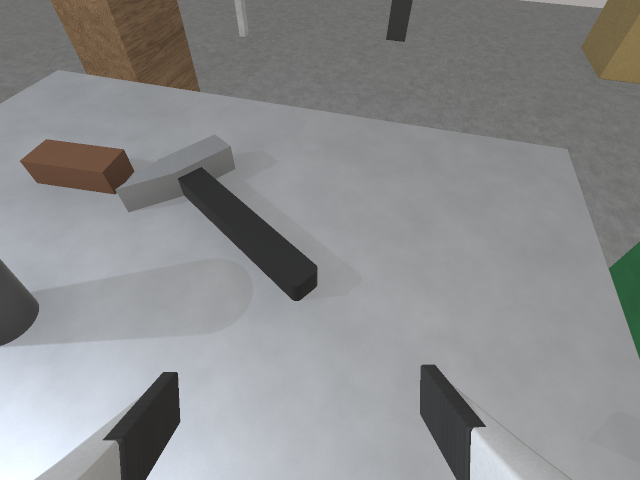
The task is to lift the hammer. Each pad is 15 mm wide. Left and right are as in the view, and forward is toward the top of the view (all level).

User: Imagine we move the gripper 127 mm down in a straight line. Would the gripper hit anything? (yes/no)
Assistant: yes
